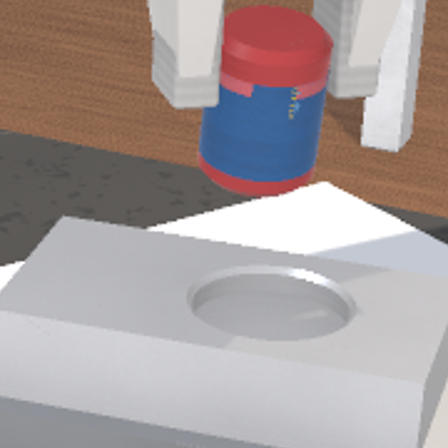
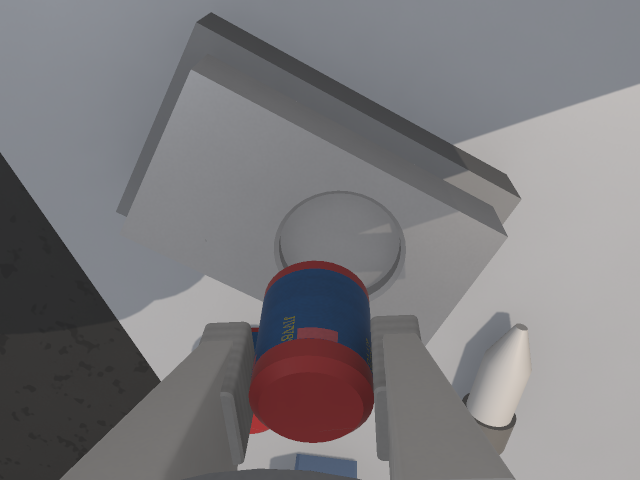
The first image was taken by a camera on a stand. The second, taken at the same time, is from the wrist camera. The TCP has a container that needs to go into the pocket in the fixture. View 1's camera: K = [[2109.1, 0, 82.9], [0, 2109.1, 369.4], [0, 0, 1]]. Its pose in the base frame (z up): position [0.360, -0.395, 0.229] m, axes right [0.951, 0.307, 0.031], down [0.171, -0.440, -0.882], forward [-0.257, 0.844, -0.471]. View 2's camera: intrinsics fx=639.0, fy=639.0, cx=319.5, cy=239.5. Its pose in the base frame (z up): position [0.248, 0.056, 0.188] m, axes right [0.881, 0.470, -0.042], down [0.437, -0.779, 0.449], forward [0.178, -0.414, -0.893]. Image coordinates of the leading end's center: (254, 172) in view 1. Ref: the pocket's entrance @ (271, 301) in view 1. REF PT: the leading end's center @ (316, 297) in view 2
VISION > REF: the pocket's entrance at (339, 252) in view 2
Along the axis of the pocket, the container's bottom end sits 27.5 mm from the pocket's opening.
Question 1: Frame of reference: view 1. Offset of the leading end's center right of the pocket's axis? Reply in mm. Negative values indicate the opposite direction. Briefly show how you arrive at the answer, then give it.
Leading end at (254, 172), pocket at (271, 301)
Gap along the axis ≈ 27.5 mm
Pushed straight in, it lands at (245, 296)
Its miss has a component of 26.1 px left
Scale that way ≈ 4.9 px/mm
Offset = 26.1 / 4.9 = 5.3 mm
Answer: -5.3
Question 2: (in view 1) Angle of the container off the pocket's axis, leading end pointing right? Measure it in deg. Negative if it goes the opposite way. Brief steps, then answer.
Leading end at (254, 172)
30 mm back along its center line: (272, 36)
If it were straight, that would be at (265, 27)
The difference has a component of 7.8 px right
At about 5.24 px/mm, that's 7.8 / 5.24 = 1.5 mm
Its tail end leans asin(1.5 / 30) = 3° that way, so its leading end points left
Answer: -3
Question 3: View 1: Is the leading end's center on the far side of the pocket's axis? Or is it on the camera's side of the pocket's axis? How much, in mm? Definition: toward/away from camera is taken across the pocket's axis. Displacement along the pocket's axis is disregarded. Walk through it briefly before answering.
View 1: leading end at (254, 172), pocket at (271, 301)
View 2: leading end at (316, 297), pocket at (339, 252)
Let g be the gap along the axis, d the offset away from view 1's camera, and s the offset to the right in view 1
s ≈ -5.3 mm
In view 1 it looks 25.4 mm out along the axis: 0.9 g + 0.44 d = 25.4
In view 2 it looks 10.2 mm out along the axis: 0.47 g - 0.85 d + 0.24 s = 10.2
Solving: g = 27.4 mm, d = 1.7 mm
Answer: far side, 1.7 mm
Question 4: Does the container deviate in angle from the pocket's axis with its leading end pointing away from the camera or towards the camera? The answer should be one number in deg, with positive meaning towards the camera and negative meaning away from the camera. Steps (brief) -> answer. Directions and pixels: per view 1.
If it were straight, the container would be seen about 67° from end-on
It's seen about 60° from end-on
Its tail end leans 67 - 60 = 7° towards the camera, so its leading end points away from the camera
Answer: -7
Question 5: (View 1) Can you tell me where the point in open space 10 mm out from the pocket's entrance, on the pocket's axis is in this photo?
(274, 257)
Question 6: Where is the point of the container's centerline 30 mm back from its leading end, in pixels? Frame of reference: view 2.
(311, 401)
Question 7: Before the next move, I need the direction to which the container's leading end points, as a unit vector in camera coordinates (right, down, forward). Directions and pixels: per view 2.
[0.03, -0.57, 0.82]
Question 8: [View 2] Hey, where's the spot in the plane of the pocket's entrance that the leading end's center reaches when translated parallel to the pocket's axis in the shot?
(321, 241)
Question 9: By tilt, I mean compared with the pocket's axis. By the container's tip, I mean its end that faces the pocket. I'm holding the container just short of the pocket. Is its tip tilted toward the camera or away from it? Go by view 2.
Toward the camera.
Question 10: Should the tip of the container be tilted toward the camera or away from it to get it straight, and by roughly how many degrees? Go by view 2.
Away from the camera, 8°
